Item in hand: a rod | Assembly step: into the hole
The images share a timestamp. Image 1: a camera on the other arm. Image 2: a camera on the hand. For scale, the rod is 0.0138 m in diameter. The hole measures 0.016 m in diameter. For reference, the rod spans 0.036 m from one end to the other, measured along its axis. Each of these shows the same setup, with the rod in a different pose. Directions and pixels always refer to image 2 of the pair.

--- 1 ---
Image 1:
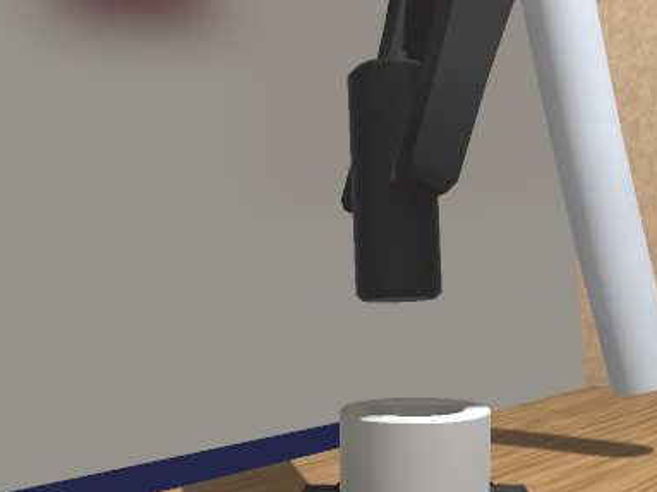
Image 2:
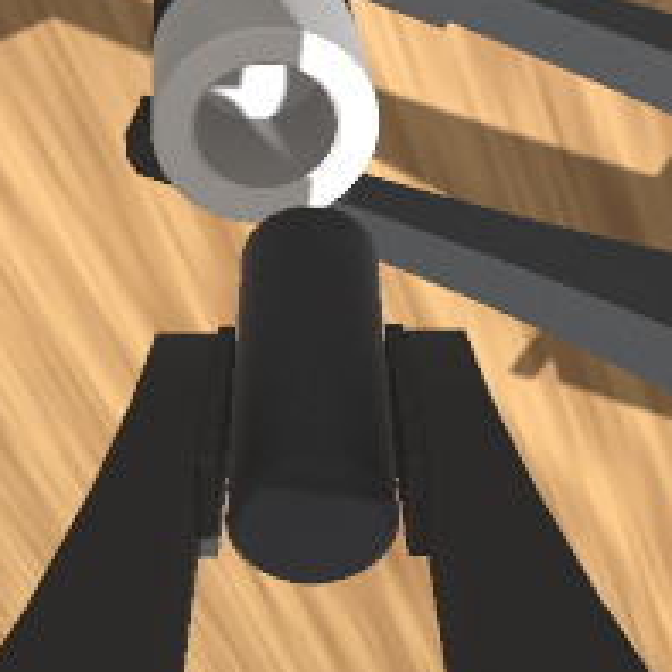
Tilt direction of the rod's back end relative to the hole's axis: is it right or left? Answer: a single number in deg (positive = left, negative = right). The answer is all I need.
5
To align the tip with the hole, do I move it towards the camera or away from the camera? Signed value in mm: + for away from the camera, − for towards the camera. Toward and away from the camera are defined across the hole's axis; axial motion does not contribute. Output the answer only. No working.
-4.6
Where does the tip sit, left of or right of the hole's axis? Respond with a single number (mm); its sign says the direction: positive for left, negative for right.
-2.6
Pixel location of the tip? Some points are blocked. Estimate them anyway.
[309, 256]
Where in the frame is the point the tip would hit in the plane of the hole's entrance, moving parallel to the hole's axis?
[294, 162]
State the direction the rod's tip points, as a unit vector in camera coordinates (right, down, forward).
[-0.01, -0.46, 0.89]
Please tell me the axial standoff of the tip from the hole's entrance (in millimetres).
18.2

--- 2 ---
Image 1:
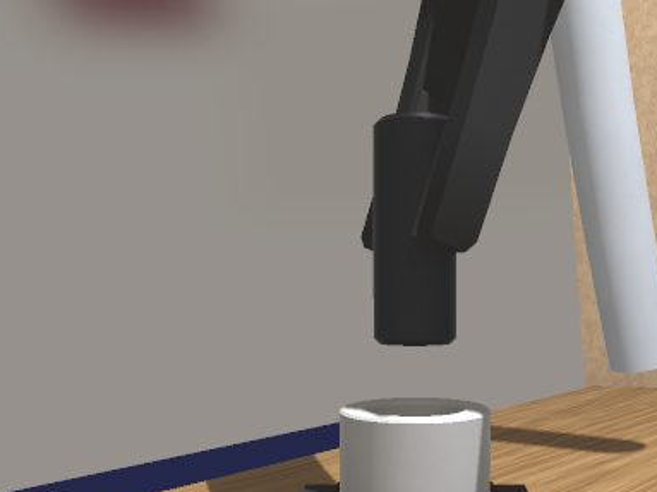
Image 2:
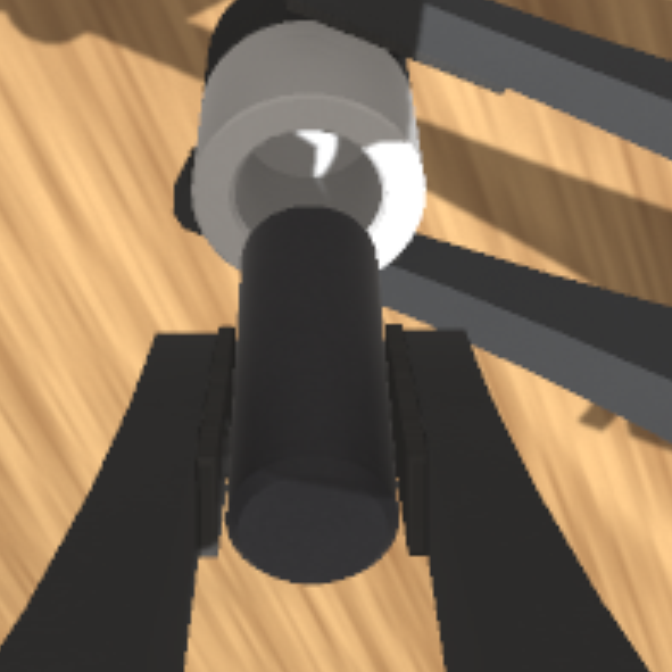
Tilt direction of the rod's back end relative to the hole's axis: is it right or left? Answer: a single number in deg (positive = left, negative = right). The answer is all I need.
0
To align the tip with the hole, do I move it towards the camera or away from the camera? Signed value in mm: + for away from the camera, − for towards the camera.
0.0
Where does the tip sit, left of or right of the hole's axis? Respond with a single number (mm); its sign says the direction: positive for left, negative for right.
0.0
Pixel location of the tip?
[309, 256]
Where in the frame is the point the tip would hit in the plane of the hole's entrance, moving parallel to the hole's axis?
[308, 197]
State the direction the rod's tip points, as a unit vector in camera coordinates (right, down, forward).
[-0.01, -0.46, 0.89]
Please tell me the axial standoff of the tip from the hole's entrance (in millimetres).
10.8

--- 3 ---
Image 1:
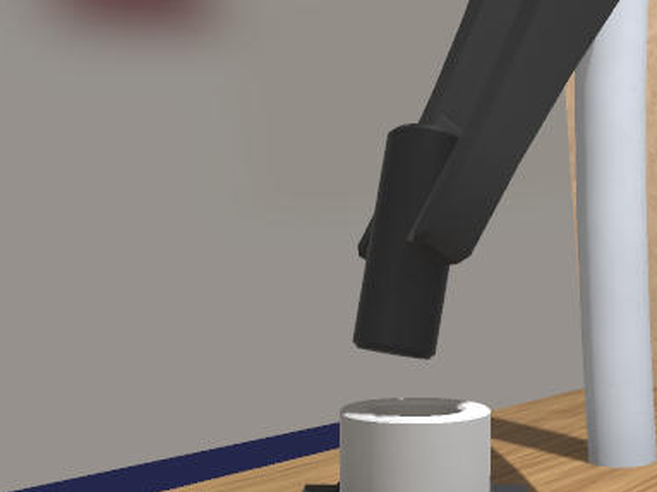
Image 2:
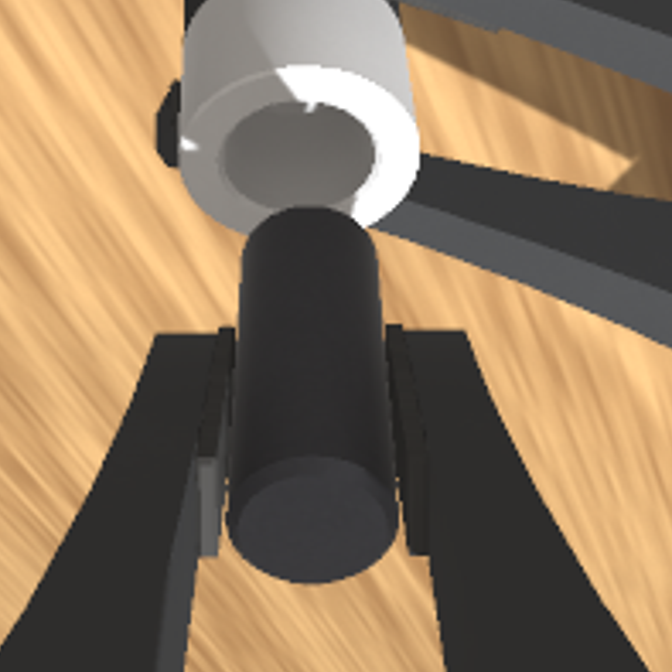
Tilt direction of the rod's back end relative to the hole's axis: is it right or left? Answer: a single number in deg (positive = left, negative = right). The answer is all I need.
1
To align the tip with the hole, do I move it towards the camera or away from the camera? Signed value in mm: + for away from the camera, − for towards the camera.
-4.4
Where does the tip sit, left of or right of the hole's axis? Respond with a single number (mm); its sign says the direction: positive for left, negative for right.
-0.5
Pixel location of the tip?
[309, 256]
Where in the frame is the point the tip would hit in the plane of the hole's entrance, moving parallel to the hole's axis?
[305, 191]
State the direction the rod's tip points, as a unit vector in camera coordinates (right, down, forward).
[-0.01, -0.46, 0.89]
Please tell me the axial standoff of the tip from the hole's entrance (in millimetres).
9.3

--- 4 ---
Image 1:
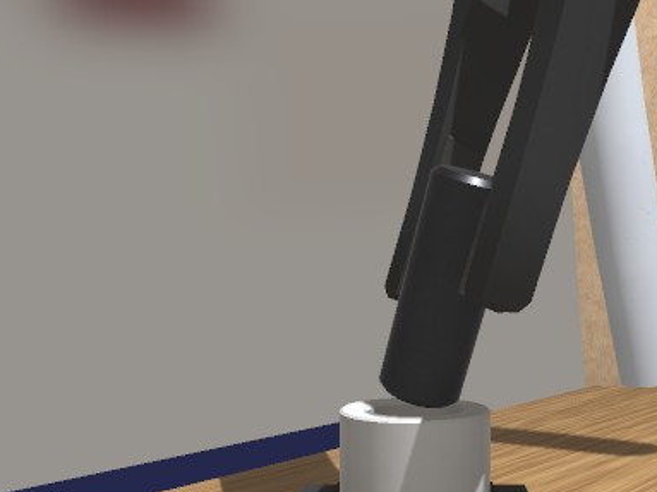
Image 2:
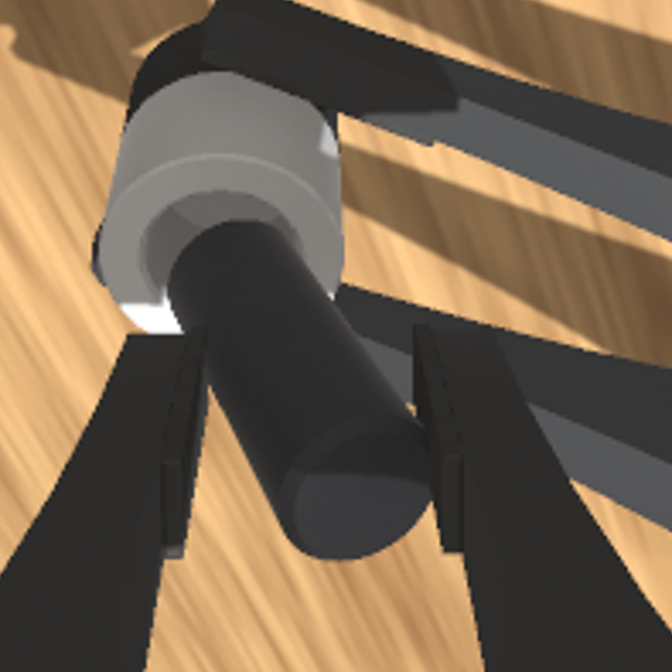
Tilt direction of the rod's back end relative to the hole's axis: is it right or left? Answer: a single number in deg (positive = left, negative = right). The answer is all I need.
-19
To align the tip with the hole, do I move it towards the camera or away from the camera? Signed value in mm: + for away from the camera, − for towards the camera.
0.1
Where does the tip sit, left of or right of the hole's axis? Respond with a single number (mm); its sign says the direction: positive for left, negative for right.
-1.1
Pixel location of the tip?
[231, 276]
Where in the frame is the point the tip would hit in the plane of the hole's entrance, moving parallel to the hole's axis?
[232, 259]
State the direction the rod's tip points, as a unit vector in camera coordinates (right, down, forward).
[-0.34, -0.33, 0.88]
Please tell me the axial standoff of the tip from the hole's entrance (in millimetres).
2.8

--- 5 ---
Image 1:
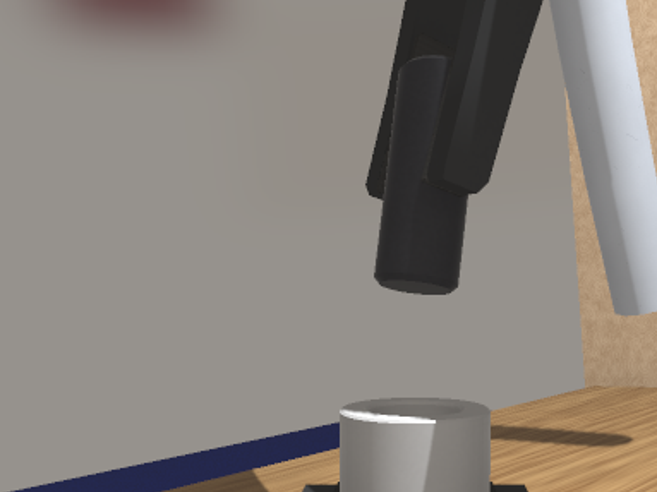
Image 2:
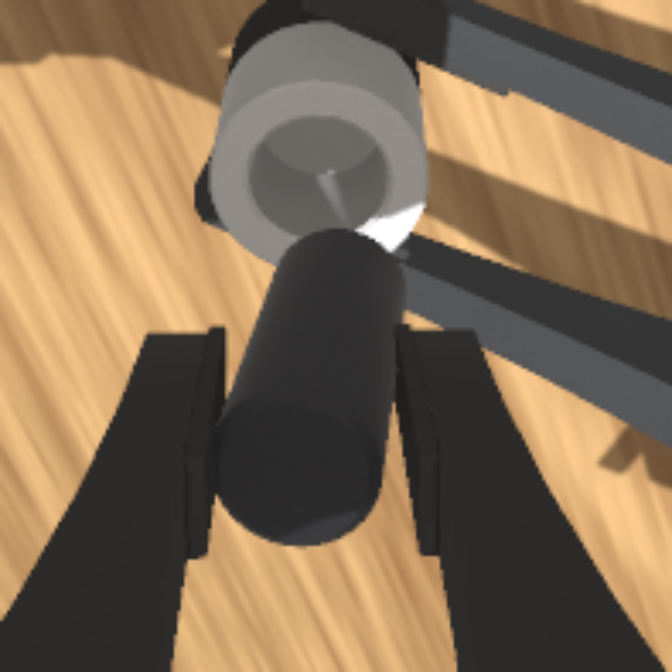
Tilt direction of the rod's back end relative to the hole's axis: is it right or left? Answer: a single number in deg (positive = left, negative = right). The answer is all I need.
5
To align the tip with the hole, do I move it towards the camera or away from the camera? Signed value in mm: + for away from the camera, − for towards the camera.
-1.2
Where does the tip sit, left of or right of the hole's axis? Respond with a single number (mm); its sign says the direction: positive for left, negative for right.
-2.7
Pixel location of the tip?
[340, 288]
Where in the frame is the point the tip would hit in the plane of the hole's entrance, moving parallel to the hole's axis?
[341, 192]
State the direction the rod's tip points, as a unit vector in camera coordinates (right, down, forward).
[0.12, -0.23, 0.97]
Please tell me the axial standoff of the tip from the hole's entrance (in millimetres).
20.0

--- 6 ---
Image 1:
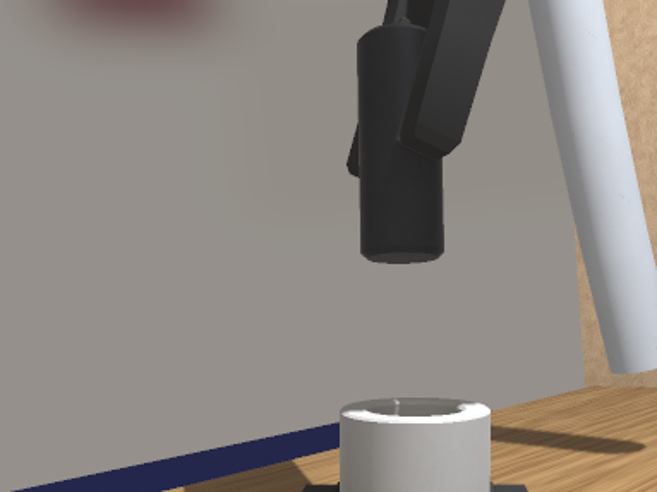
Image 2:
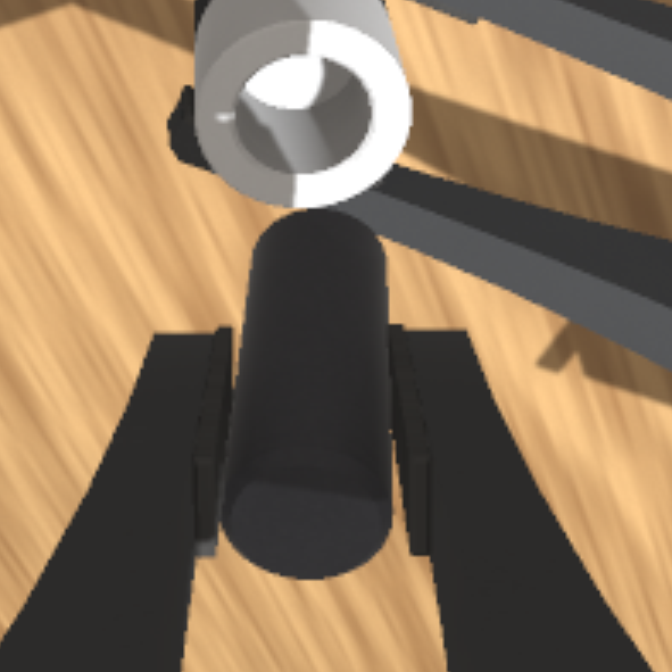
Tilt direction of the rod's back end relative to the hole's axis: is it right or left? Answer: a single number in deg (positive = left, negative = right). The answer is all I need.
6
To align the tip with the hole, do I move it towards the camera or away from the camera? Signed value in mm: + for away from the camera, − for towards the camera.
-2.2
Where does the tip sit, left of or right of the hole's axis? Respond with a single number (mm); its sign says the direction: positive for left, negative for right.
0.3
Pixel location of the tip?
[319, 260]
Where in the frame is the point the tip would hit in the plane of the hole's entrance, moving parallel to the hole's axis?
[303, 135]
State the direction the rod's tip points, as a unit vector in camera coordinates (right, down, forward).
[0.03, -0.43, 0.90]
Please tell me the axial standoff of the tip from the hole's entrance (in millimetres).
24.9
